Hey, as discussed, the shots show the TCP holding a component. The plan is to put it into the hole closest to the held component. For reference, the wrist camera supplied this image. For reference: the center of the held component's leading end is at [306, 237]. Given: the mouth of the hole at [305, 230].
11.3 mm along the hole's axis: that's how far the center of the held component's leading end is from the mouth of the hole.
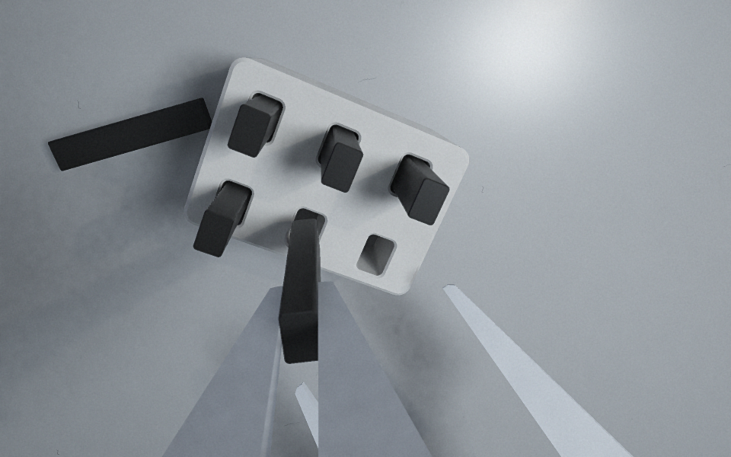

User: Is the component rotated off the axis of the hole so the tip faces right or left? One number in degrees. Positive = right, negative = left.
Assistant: -1

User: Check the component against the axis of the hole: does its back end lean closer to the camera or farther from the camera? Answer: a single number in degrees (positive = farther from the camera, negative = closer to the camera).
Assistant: 1

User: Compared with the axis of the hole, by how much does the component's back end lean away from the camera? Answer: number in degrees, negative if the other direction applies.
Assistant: 1

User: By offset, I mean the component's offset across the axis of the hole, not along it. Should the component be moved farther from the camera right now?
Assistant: Yes

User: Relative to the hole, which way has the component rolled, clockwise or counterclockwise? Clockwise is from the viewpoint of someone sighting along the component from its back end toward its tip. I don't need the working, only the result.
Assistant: counterclockwise

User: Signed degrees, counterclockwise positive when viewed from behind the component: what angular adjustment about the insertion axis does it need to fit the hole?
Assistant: -27

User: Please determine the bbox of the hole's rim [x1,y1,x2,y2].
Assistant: [284, 207, 327, 253]

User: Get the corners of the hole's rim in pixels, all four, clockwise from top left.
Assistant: [299, 207], [327, 217], [312, 253], [284, 244]

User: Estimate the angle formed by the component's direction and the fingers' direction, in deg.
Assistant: 0

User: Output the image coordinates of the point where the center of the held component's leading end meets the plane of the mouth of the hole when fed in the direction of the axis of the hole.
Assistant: [306, 228]

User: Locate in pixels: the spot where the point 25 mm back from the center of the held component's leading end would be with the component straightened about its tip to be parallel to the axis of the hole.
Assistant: [304, 258]
